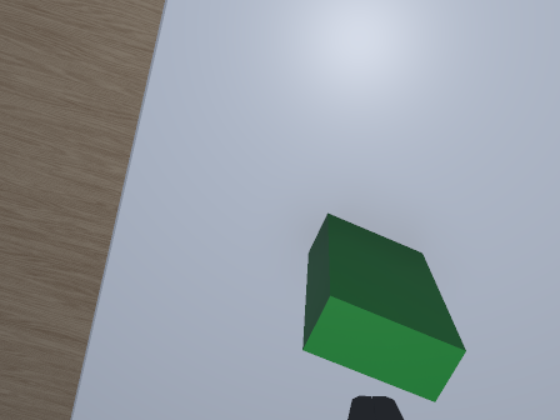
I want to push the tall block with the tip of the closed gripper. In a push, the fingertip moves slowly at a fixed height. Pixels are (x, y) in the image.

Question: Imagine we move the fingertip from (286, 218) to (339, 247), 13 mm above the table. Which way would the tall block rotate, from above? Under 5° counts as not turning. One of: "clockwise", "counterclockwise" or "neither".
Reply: neither
